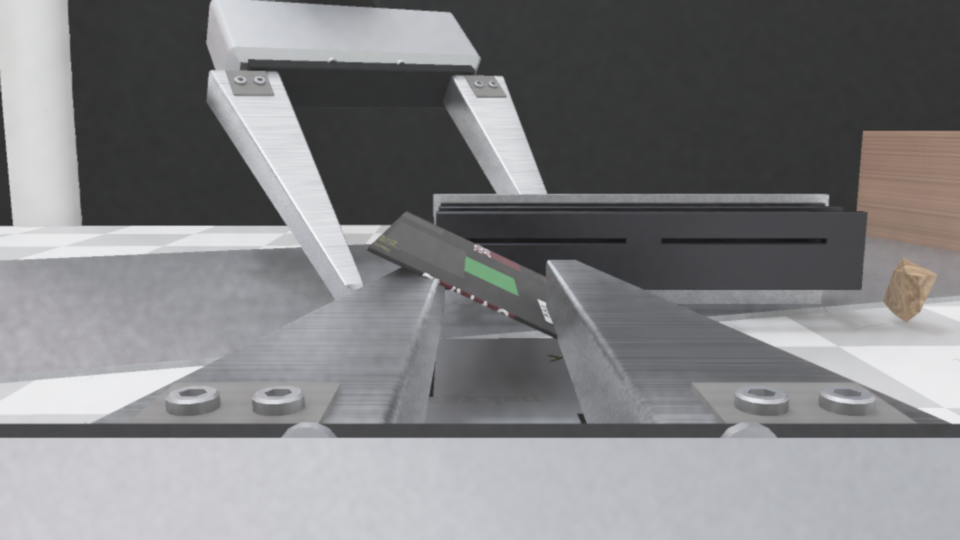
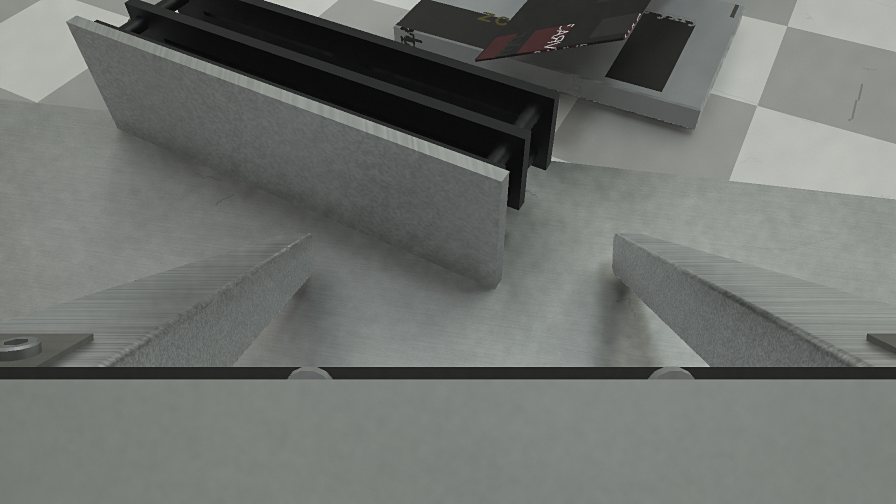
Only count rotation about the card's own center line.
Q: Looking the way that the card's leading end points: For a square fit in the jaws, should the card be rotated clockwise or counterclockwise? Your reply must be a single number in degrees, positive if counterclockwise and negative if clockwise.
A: +25
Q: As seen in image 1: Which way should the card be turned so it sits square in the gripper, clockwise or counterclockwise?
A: counterclockwise
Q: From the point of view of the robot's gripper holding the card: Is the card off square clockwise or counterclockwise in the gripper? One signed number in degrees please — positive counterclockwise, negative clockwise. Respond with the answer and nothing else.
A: -25
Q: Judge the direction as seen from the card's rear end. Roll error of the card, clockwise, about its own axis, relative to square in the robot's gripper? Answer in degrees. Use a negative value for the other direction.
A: +25
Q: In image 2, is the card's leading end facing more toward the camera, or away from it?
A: toward
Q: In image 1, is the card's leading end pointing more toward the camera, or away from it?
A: away
